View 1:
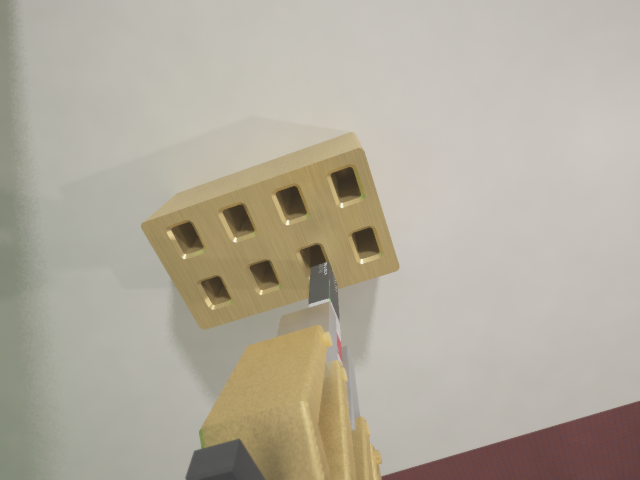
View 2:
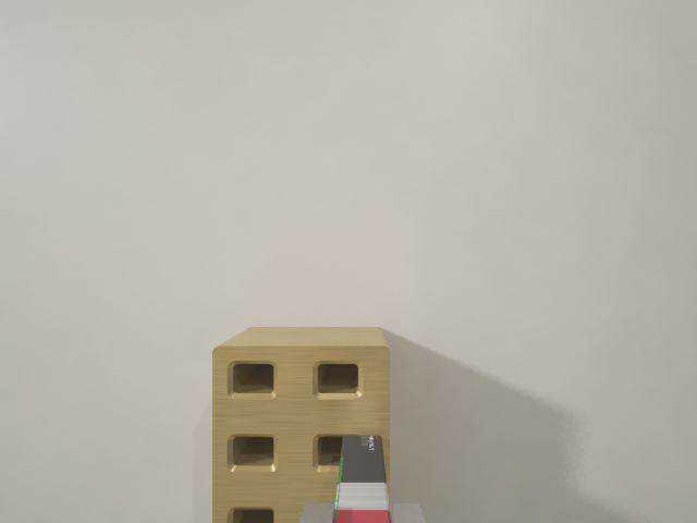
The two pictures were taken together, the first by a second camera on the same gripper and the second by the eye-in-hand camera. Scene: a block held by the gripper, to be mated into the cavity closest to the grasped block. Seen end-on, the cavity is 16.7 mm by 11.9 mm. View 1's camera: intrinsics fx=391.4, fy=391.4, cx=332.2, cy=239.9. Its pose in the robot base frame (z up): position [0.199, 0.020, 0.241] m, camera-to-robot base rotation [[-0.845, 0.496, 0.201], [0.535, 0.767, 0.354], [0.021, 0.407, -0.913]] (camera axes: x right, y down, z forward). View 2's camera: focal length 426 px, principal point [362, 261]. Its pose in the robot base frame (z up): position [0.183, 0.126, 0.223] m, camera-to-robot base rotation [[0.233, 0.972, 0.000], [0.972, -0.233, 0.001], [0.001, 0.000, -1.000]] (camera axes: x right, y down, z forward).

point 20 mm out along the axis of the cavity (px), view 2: [334, 478]
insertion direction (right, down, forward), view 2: [0.00, 0.00, 1.00]
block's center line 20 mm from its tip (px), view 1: [324, 295]
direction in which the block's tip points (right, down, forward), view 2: [0.00, 0.00, 1.00]
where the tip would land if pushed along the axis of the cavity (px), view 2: [362, 447]
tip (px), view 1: [324, 276]

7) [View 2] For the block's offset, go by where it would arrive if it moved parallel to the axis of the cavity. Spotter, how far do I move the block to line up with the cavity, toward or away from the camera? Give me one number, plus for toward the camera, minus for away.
-3 mm
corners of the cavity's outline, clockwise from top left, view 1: [298, 251], [319, 245], [329, 270], [309, 277]
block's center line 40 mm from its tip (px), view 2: [362, 506]
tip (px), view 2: [362, 448]
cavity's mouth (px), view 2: [337, 453]
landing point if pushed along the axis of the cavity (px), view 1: [324, 275]

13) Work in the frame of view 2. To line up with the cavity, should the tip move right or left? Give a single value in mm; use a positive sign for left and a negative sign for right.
10

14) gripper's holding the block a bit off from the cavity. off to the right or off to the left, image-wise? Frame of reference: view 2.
to the right
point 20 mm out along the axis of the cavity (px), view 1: [313, 279]
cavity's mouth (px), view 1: [314, 261]
